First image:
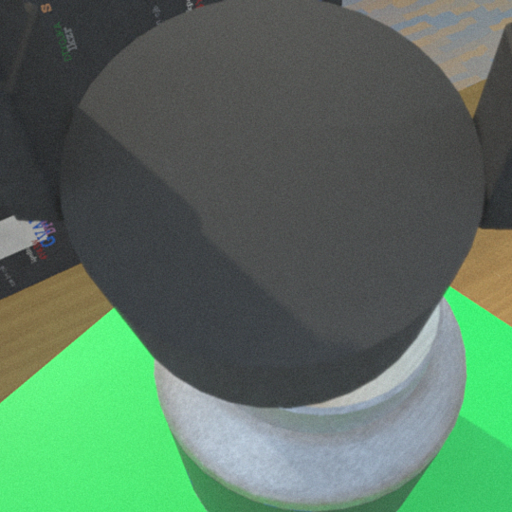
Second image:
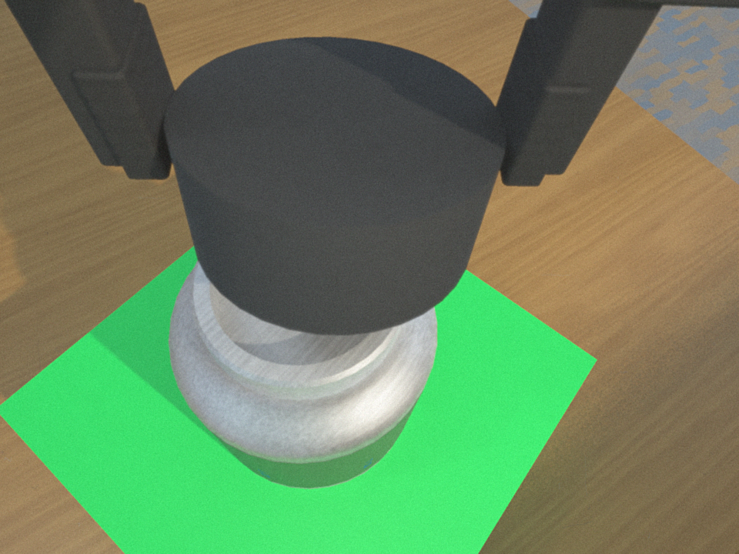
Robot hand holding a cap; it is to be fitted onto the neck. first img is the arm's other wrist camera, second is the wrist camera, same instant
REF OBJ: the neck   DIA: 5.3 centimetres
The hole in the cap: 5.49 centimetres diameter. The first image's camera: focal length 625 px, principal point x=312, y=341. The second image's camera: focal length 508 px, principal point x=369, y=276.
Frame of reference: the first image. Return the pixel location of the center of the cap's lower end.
x=278, y=247
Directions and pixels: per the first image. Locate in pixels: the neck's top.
x=318, y=295
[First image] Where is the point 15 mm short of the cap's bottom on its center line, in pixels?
x=276, y=205
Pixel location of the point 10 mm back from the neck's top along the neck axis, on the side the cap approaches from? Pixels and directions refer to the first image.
x=322, y=267
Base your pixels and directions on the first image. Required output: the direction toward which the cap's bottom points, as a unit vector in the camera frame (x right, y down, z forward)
[-0.03, 0.30, 0.95]
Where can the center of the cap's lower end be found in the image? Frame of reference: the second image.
x=335, y=223
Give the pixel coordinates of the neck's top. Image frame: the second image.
x=300, y=280
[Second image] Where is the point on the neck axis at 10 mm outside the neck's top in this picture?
x=297, y=259
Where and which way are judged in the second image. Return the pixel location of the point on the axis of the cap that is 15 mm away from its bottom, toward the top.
x=338, y=165
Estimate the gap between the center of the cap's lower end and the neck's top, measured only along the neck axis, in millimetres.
19.9 mm
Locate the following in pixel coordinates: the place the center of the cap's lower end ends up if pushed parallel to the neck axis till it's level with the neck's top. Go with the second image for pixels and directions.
x=335, y=269
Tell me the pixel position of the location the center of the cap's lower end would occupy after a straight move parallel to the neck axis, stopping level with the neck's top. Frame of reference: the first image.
x=277, y=307
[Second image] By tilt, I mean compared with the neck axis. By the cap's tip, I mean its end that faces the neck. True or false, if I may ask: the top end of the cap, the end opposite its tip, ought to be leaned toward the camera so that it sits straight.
True
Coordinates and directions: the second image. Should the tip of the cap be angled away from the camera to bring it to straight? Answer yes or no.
yes
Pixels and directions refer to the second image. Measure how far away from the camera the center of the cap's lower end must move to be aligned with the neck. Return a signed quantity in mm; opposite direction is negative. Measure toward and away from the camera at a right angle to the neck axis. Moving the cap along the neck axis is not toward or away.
-2.4
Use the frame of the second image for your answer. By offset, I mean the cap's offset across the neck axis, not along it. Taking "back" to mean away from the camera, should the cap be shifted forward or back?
forward
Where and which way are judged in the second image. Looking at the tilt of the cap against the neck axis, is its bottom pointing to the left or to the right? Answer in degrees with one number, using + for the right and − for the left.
-3
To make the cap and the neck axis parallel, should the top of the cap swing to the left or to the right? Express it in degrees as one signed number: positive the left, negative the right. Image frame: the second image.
3
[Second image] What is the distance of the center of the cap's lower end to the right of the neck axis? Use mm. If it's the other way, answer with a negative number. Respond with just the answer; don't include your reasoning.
8.7
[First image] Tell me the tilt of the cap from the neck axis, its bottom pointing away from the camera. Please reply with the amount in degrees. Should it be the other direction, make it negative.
12
